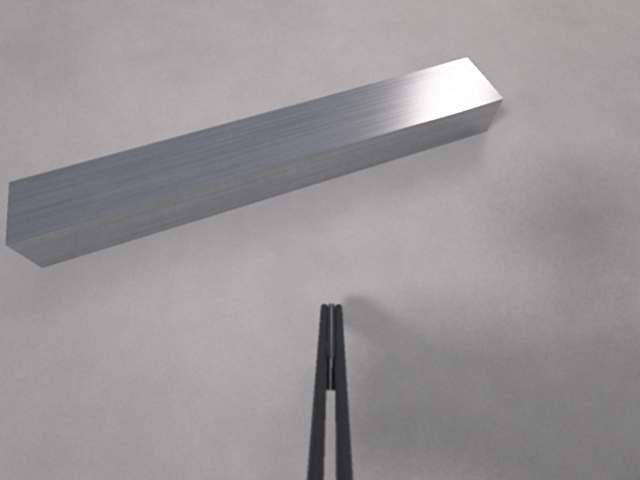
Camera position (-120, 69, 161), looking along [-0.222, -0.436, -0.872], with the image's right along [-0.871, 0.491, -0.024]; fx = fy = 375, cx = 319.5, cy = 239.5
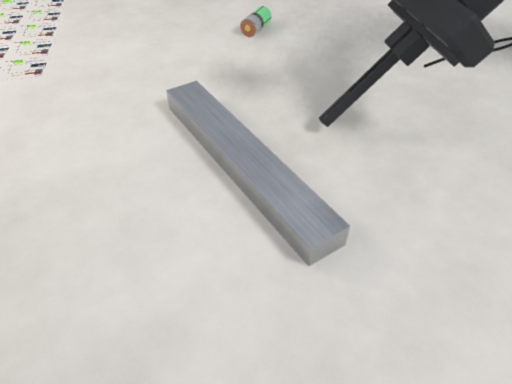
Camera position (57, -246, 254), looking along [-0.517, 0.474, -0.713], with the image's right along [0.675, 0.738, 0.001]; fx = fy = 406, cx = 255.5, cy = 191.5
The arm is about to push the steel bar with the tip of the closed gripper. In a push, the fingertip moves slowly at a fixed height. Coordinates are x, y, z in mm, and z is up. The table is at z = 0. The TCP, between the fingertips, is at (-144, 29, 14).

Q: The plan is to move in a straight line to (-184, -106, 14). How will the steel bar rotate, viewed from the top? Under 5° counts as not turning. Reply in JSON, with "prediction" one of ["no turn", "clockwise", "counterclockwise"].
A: {"prediction": "counterclockwise"}

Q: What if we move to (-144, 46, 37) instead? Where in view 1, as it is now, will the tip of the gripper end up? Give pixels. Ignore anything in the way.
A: (357, 339)
